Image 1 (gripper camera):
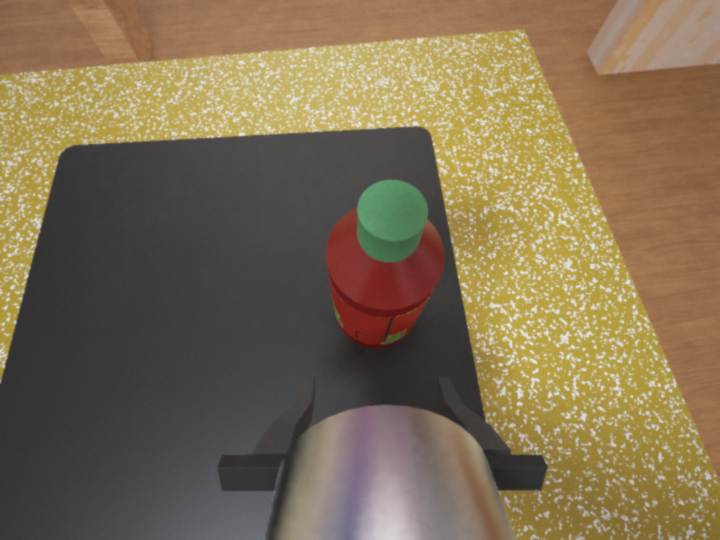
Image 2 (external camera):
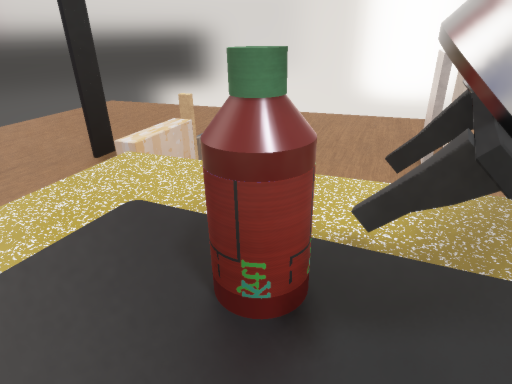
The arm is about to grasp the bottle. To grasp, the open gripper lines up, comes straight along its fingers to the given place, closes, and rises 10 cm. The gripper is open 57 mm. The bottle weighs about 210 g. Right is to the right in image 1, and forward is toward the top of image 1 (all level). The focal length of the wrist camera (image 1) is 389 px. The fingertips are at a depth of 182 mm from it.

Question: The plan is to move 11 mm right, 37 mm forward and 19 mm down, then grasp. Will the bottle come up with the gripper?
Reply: No

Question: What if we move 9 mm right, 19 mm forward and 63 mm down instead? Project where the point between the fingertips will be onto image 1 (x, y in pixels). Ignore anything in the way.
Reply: (385, 365)

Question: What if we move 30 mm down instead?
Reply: (373, 391)

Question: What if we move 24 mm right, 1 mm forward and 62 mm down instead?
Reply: (409, 394)

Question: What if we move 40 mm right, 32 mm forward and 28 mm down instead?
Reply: (442, 332)

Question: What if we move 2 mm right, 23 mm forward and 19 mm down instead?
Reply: (376, 345)

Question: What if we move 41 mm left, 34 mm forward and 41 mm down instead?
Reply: (303, 334)

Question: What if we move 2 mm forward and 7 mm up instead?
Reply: (376, 379)

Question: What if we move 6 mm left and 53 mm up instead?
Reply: (366, 369)
